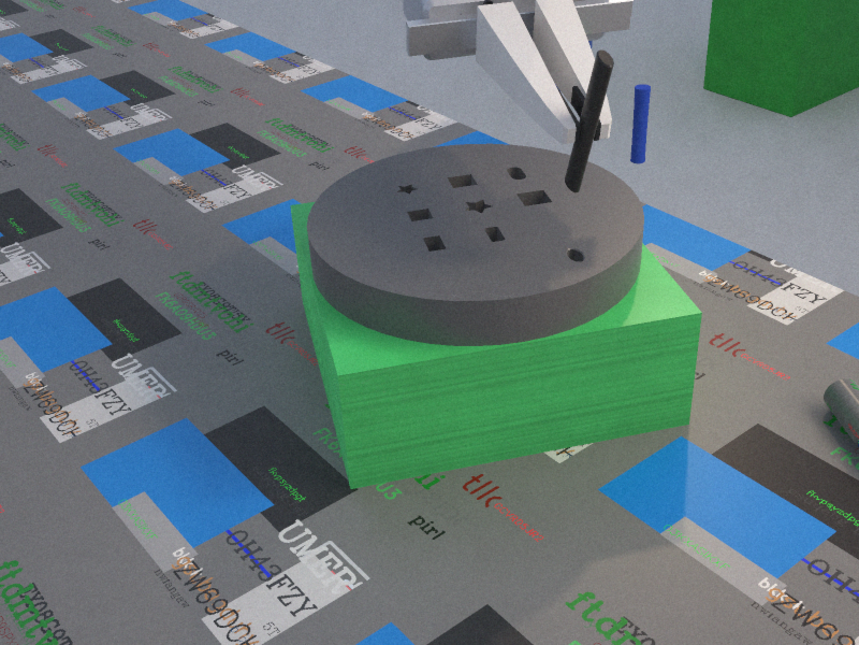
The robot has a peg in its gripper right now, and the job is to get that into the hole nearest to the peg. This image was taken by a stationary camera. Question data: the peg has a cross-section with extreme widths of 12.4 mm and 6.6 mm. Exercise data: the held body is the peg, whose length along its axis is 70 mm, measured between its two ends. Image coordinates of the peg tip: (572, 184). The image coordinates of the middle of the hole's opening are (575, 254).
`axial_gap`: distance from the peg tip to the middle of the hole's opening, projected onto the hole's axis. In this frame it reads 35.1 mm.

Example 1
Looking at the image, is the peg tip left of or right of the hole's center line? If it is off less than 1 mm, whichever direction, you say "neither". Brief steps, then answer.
Tip at (572, 184), hole at (575, 254)
Gap along the axis ≈ 35.1 mm
Pushed straight in, it lands at (569, 250)
Its miss has a component of 5.6 px left
Scale that way ≈ 2.09 px/mm
Offset = 5.6 / 2.09 = 2.7 mm
=> Left
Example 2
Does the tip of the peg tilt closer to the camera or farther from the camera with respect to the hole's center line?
Farther
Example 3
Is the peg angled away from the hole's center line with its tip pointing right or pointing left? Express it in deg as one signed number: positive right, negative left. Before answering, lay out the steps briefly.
Tip at (572, 184)
50 mm back along its center line: (595, 96)
If it were straight, that would be at (575, 81)
The difference has a component of 20.3 px right
At about 2.31 px/mm, that's 20.3 / 2.31 = 8.8 mm
Its back end leans asin(8.8 / 50) = 10° that way, so its tip points left
=> -10
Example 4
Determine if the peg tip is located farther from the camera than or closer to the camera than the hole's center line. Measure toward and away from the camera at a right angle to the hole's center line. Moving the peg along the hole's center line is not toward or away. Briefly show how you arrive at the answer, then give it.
Tip at (572, 184), hole at (575, 254)
Gap along the axis ≈ 35.1 mm
Pushed straight in, it lands at (569, 250)
Its miss has a component of 4.3 px farther from the camera
Scale that way ≈ 1.02 px/mm
Offset = 4.3 / 1.02 = 4.2 mm
=> Farther
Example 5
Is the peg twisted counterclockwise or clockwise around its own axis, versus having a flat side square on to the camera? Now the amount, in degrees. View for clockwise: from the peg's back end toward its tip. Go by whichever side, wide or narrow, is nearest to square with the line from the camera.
28 deg counterclockwise
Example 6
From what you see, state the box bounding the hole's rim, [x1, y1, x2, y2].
[567, 248, 583, 261]
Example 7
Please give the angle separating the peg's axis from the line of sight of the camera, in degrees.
51
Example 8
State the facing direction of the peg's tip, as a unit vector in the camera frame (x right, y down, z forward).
[-0.10, 0.67, 0.74]
